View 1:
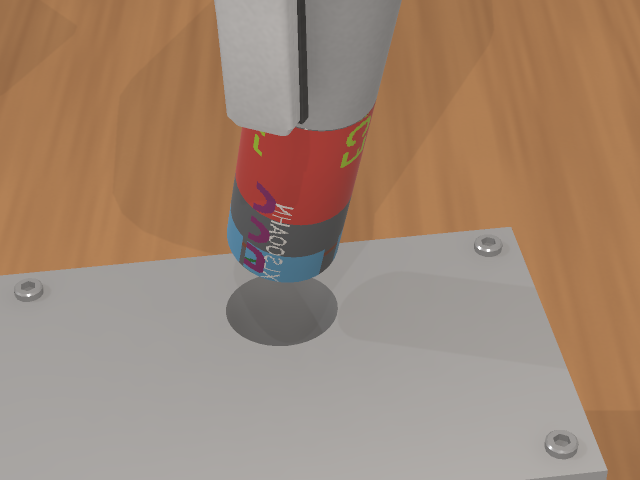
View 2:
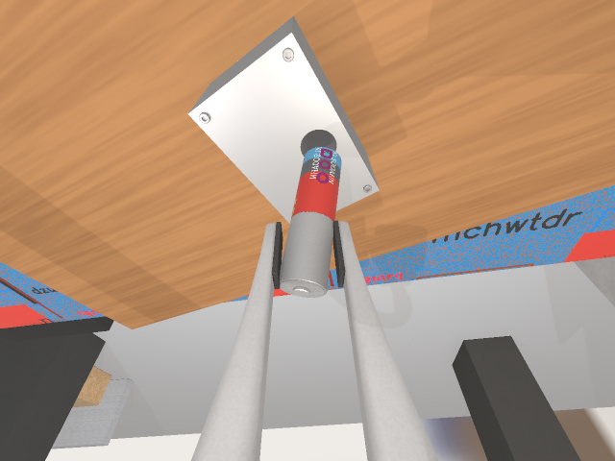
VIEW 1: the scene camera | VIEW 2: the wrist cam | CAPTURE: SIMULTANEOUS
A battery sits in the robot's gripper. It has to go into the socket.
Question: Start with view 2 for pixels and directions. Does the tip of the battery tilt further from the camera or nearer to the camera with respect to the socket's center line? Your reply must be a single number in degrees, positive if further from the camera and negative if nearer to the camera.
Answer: -13.5
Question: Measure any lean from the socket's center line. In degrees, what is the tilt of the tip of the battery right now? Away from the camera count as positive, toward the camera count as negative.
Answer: -13.5°
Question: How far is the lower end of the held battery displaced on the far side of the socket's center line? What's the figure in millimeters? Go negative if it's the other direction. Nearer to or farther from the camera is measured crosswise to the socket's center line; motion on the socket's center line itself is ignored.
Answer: 0.2
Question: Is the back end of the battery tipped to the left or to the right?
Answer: left
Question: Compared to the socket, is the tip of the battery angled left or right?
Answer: Right.
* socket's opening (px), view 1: (281, 308)
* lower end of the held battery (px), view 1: (282, 237)
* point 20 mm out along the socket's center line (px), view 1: (277, 213)
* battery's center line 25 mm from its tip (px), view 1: (303, 136)
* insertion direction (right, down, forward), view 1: [0.02, 0.79, 0.61]
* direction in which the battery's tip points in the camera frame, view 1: [-0.14, 0.60, 0.79]
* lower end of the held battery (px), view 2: (322, 161)
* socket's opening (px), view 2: (318, 147)
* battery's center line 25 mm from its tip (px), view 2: (316, 202)
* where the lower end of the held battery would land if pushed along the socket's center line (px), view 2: (321, 147)
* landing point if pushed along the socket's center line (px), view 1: (285, 303)
